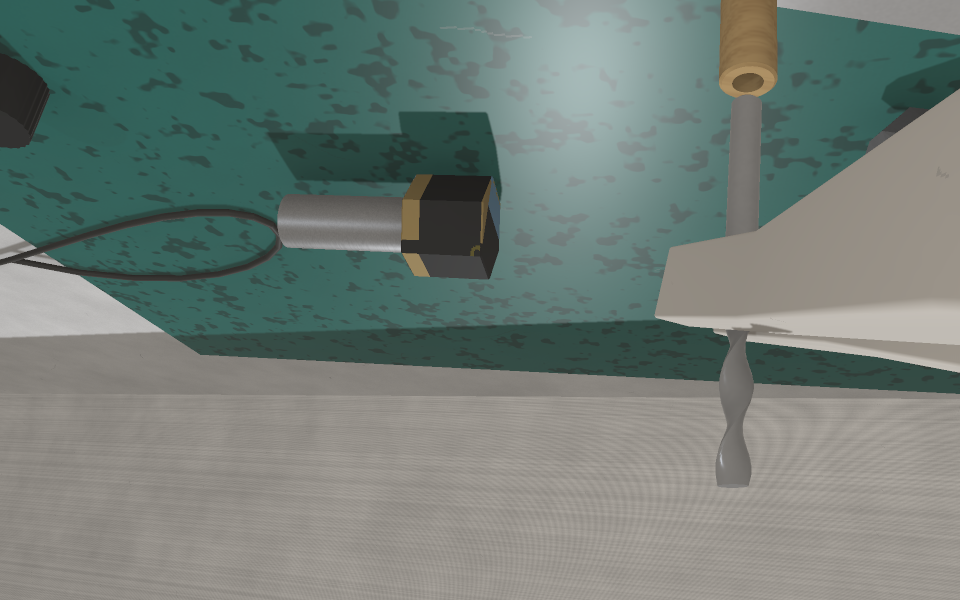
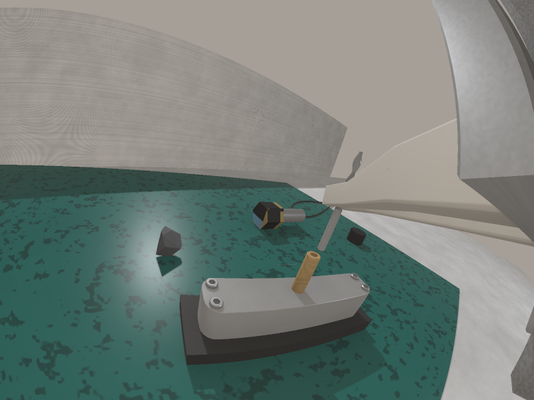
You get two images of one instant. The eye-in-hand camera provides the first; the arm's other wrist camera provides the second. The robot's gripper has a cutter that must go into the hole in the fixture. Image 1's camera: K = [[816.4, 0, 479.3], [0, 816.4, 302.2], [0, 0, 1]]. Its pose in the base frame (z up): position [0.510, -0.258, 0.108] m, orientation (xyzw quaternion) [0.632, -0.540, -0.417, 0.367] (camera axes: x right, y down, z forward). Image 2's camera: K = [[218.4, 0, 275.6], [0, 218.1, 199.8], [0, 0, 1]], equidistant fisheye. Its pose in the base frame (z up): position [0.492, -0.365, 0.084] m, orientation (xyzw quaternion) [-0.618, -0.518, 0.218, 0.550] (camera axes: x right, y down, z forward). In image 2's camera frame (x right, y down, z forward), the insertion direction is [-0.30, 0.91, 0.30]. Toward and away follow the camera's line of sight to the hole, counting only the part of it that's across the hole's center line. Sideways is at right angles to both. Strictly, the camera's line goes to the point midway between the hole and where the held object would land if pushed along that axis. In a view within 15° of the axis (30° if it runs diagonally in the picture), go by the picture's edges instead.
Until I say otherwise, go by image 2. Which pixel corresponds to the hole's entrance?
[314, 254]

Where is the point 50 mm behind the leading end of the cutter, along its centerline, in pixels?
[359, 157]

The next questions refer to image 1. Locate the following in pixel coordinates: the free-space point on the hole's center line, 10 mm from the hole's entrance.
[747, 142]

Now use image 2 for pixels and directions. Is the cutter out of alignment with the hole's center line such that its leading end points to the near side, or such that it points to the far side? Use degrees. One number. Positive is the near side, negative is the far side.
1

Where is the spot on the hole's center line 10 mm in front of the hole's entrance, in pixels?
[321, 238]

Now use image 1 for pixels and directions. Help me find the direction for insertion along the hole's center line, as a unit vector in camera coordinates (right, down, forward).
[0.13, -0.91, 0.38]

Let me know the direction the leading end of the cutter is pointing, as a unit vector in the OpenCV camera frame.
[0.15, -0.92, 0.37]

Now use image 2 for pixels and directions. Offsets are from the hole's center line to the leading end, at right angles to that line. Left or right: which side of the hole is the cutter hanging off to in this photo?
right

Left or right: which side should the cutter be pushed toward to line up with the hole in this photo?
left

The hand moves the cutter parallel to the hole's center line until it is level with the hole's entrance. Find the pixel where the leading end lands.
[317, 256]

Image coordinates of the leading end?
[320, 249]

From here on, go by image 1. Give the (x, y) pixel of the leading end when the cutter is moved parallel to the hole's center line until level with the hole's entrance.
[746, 73]

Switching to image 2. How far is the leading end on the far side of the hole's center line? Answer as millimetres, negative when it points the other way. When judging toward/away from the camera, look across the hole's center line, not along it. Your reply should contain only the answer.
-1

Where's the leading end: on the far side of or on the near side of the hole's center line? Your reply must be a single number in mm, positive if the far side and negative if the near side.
-1

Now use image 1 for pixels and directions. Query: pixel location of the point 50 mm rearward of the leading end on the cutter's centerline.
[733, 462]

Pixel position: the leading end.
[746, 101]

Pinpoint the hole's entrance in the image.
[747, 82]
